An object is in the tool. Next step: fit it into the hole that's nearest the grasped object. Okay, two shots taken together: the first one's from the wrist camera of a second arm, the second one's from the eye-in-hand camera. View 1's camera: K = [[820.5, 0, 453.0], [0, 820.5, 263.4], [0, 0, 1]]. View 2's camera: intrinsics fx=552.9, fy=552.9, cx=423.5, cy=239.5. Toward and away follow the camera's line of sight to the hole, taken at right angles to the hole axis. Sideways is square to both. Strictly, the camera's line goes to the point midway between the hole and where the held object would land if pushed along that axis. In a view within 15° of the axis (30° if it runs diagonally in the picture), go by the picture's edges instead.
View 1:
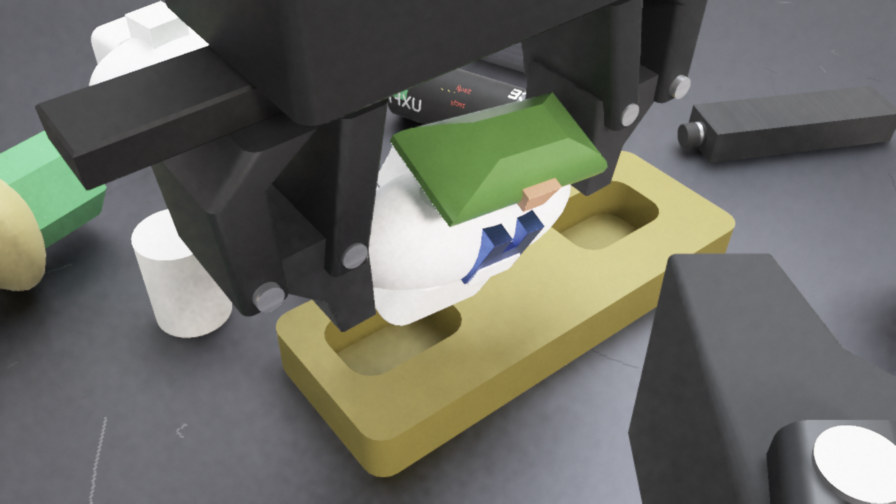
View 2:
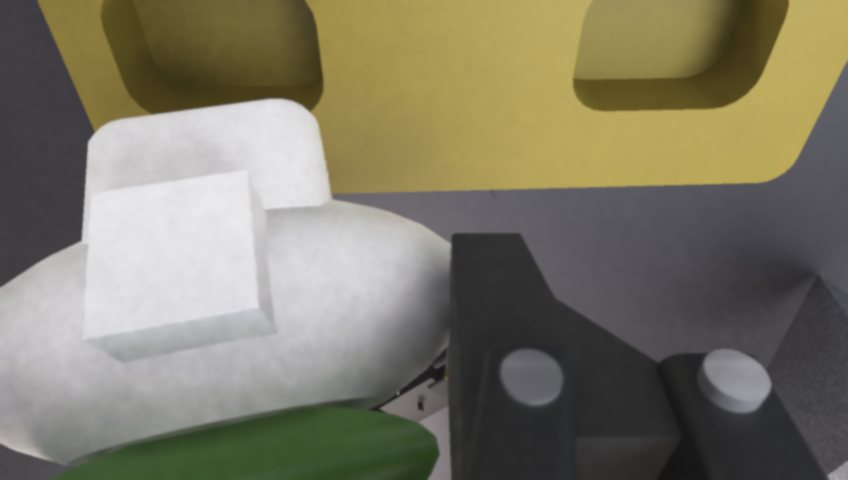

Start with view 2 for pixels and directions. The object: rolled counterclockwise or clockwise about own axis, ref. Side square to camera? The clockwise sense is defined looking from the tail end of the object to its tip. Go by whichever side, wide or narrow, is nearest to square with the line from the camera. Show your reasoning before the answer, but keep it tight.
Across its tip, its midline runs from [114, 166] to [315, 137]
Square to the camera, that would run from [105, 151] to [316, 151]
So it's rolled about 14° counterclockwise
Answer: Counterclockwise

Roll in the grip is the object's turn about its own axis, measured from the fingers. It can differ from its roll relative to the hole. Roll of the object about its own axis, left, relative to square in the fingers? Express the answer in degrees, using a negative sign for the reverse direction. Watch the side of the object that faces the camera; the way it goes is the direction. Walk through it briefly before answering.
Across its tip, its midline runs from [114, 166] to [315, 137]
Square in the fingers, that would run from [116, 168] to [315, 134]
So it's rolled about 2° right
Answer: -2

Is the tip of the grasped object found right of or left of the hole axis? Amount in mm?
Right, 5.7 mm

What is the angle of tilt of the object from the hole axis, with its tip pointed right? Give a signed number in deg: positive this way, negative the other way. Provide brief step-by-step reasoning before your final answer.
Tip at [217, 151]
30 mm back along its center line: [230, 369]
If it were straight, that would be at [139, 321]
The difference has a component of 112.3 px right
At about 10.21 px/mm, that's 112.3 / 10.21 = 11.0 mm
Its tail end leans asin(11.0 / 30) = 22° that way, so its tip points left
Answer: -22

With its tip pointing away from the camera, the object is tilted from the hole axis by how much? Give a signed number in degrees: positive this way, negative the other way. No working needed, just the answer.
-13

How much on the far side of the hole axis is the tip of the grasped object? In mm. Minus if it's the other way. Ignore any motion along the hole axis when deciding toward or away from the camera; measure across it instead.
2.9

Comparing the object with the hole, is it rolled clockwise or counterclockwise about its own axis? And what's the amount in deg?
0°

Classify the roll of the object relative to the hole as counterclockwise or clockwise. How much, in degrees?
0°

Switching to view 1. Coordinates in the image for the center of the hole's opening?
[393, 325]

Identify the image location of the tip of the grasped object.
[417, 278]

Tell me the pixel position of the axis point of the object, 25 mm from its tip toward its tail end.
[463, 213]

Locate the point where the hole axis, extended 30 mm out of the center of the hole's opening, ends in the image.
[390, 229]

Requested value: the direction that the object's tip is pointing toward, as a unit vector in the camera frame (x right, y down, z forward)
[-0.40, 0.53, 0.75]

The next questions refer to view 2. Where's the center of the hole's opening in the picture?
[217, 56]

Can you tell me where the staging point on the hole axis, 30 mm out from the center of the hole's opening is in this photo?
[152, 163]

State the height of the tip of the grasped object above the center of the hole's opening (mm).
18.2 mm

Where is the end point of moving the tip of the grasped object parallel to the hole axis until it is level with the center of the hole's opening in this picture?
[244, 91]

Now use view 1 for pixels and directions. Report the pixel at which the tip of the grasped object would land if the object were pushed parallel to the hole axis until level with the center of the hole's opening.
[418, 334]

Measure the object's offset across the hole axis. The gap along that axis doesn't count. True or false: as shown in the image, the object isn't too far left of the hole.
True

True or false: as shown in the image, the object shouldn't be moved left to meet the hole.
False

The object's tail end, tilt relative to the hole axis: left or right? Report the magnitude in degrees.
Right, 21°

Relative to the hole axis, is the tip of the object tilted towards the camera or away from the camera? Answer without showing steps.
Away

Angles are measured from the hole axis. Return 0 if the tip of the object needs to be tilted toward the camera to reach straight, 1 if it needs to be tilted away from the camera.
0
